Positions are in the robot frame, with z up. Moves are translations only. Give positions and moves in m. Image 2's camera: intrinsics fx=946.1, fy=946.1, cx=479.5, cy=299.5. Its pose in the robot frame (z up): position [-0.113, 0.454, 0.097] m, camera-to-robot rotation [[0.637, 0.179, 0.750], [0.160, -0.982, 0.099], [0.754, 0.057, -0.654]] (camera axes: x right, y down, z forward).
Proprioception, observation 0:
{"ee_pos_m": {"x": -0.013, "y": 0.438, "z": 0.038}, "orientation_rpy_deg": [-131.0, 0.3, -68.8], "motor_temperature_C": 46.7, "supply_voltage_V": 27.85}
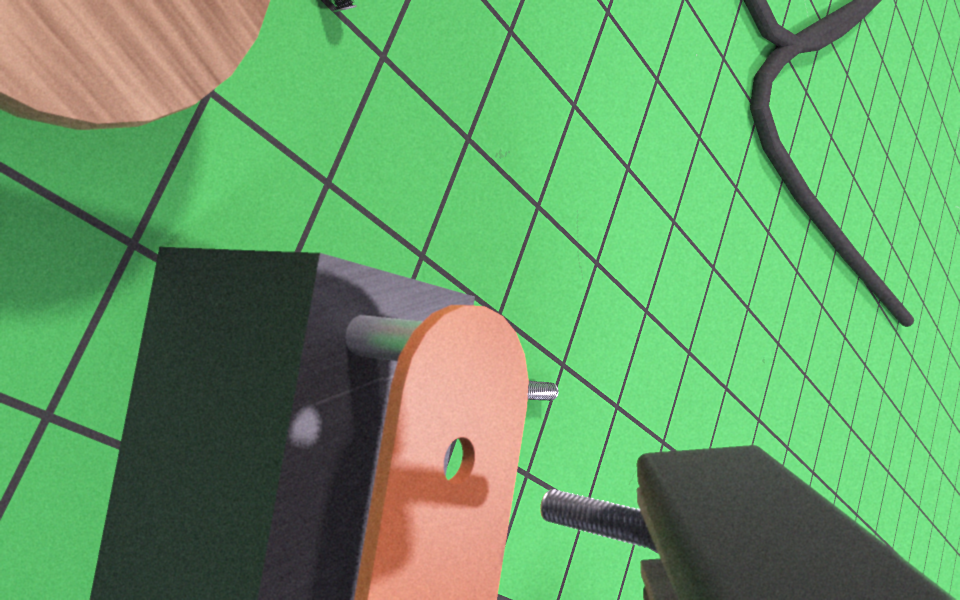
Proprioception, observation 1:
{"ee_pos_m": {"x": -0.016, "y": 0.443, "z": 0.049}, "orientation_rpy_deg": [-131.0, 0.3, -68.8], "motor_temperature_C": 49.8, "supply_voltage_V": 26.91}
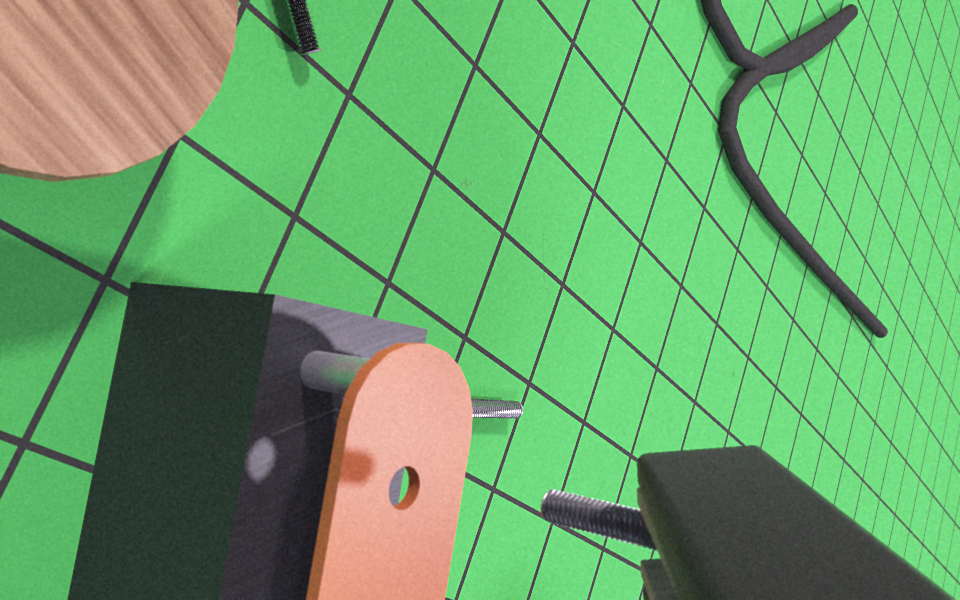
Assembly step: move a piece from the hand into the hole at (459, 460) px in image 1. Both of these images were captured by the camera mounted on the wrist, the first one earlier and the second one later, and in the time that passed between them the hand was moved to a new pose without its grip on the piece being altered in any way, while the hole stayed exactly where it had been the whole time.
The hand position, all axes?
{"x": -0.016, "y": 0.443, "z": 0.049}
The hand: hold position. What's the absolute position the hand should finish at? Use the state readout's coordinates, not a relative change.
{"x": -0.016, "y": 0.443, "z": 0.049}
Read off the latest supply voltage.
26.91 V
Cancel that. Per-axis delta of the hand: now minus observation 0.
{"x": -0.003, "y": 0.005, "z": 0.011}
